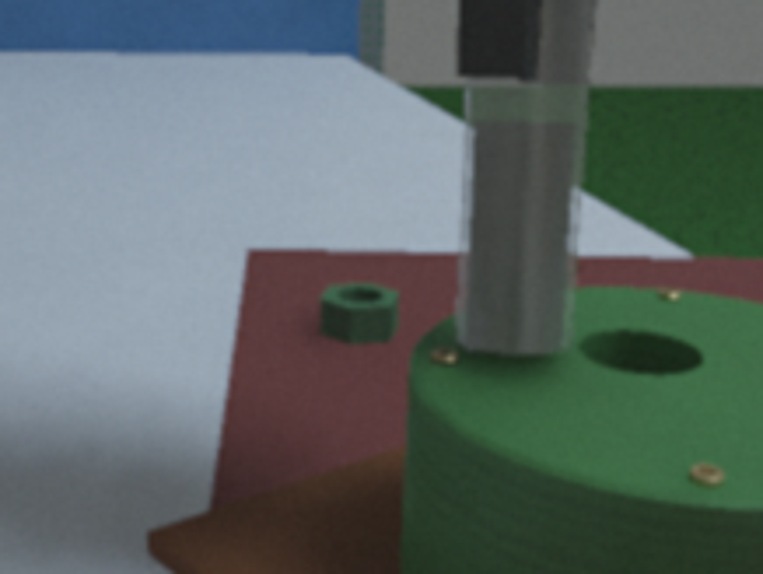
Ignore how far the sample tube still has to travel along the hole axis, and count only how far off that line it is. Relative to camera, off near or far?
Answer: Near
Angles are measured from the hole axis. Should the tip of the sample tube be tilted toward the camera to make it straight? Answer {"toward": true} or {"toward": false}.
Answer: {"toward": false}
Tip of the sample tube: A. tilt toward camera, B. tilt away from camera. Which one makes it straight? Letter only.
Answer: B
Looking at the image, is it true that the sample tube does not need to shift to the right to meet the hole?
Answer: No
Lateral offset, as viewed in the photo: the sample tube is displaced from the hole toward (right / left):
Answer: Left
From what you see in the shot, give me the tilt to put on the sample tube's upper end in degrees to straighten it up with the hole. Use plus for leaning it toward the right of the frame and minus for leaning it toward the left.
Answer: 2°
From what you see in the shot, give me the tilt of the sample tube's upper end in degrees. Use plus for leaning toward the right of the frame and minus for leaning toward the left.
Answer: -2°
